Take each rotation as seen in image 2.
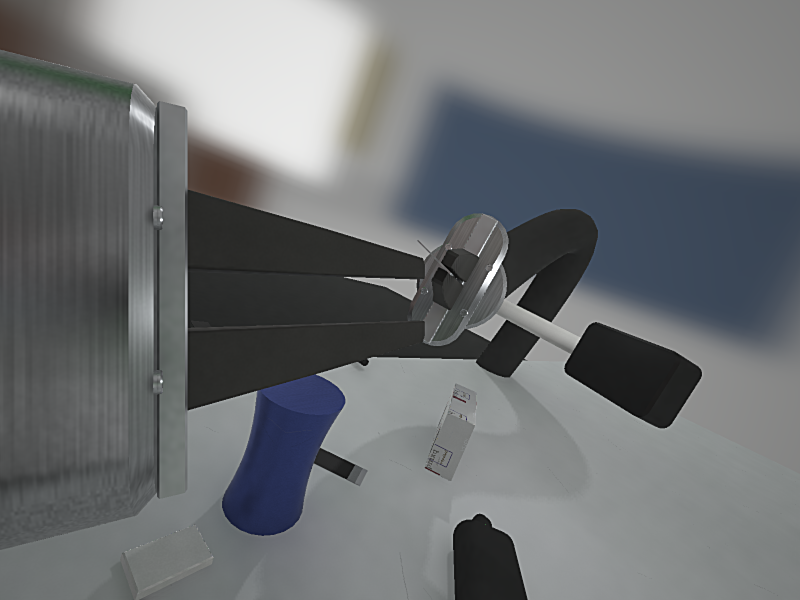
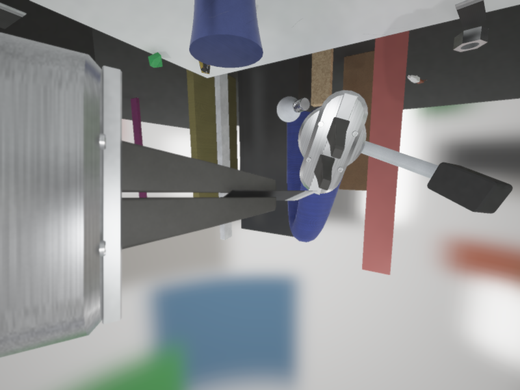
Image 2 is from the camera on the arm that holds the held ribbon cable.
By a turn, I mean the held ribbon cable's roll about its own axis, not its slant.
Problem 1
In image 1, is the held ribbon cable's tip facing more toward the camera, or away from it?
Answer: Toward
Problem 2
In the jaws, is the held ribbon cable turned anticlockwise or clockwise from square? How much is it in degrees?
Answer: 16.9° anticlockwise
